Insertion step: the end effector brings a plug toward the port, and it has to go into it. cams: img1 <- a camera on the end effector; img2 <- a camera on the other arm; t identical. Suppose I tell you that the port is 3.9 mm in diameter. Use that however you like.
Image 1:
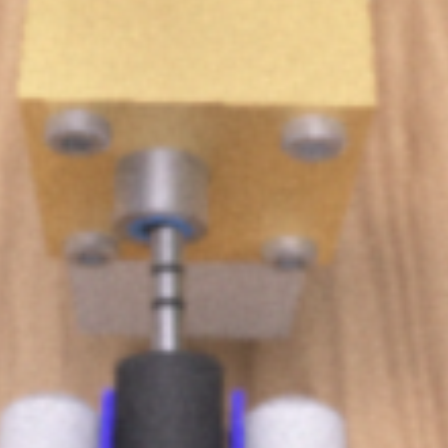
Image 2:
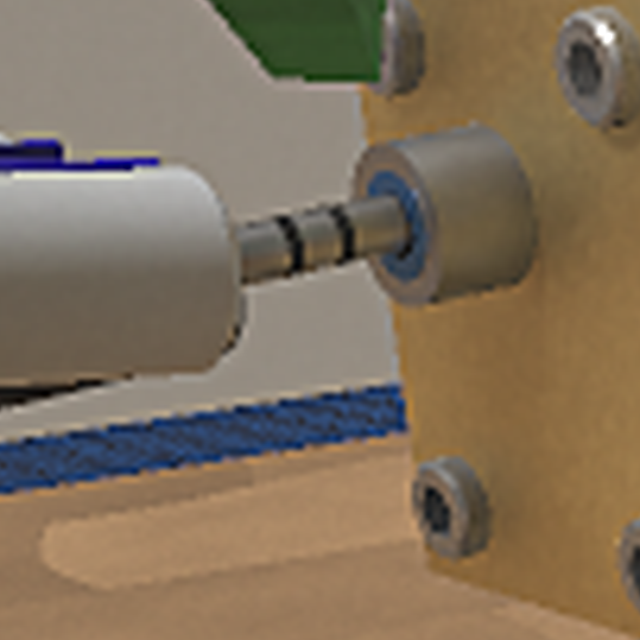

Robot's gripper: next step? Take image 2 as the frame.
Tilt the plug's rear end 2 degrees away from the camera, pivoting on its leading end. Shift the plug 0.0008 m away from the camera. Then push it straight in.
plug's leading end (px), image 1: [167, 230]
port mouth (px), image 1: [160, 229]
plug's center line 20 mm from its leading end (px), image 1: [169, 431]
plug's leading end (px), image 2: [398, 221]
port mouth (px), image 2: [396, 226]
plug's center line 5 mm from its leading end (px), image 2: [327, 237]
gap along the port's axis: 0.0002 m
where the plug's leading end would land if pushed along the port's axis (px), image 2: [401, 220]
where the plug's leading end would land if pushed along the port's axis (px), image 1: [167, 228]
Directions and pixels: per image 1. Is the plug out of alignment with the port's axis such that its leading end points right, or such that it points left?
left
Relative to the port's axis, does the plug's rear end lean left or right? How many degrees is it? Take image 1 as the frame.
right, 2 degrees
